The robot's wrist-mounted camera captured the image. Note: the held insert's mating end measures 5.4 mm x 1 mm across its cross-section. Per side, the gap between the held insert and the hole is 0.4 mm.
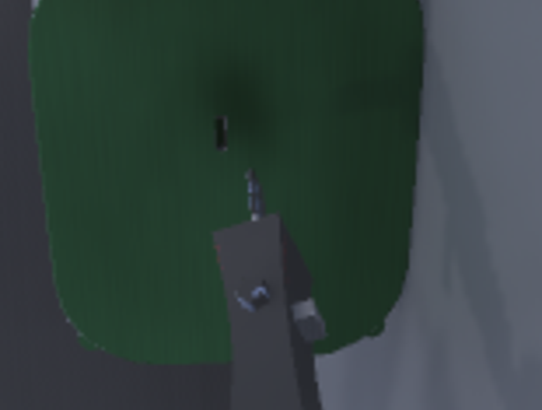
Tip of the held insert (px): (254, 177)
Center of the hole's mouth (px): (221, 133)
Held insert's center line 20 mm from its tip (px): (265, 275)
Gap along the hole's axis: 0.014 m
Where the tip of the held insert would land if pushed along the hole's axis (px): (248, 140)
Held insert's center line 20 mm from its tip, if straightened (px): (265, 241)
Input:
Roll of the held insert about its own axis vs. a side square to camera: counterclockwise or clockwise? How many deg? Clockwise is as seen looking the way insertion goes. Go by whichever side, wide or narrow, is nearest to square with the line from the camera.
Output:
Hard to tell from this view: probably between 5.0° clockwise and 23.0° counterclockwise. I'd look again from closer, or from another side.
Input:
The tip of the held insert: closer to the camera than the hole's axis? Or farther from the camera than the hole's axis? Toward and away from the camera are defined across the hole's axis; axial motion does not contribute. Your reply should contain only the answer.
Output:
Farther
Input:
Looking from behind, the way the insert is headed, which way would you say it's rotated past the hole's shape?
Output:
Counterclockwise.
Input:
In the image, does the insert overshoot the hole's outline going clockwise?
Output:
No.
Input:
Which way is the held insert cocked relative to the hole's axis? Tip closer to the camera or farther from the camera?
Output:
Closer
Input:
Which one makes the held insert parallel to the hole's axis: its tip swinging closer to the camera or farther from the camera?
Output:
Farther
